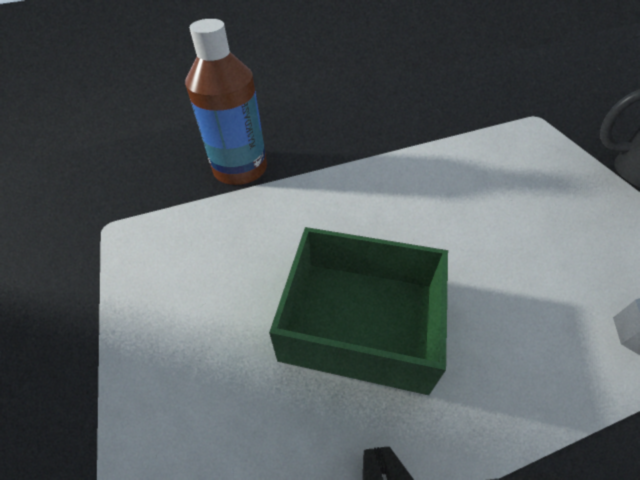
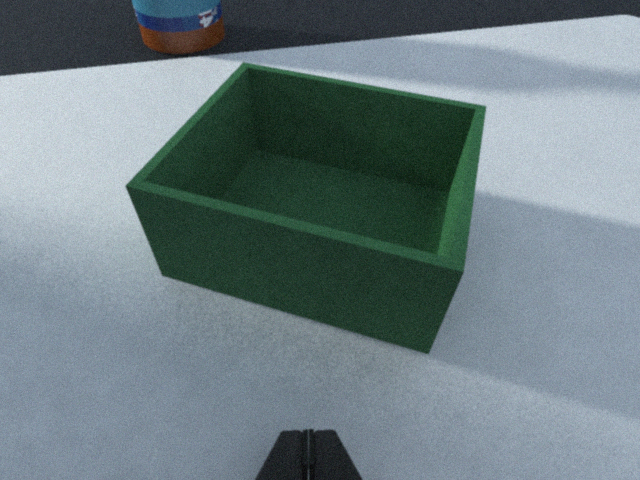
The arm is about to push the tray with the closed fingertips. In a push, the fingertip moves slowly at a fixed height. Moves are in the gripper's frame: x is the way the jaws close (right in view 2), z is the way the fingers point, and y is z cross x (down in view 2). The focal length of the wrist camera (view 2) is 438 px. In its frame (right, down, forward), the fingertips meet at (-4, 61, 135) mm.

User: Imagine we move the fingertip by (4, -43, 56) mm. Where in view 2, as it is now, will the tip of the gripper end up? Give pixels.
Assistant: (318, 260)

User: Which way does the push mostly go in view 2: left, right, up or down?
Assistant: up

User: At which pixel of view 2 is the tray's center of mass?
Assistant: (324, 200)

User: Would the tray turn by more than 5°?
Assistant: No

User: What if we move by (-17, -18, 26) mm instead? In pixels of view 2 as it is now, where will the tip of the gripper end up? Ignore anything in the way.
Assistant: (261, 347)
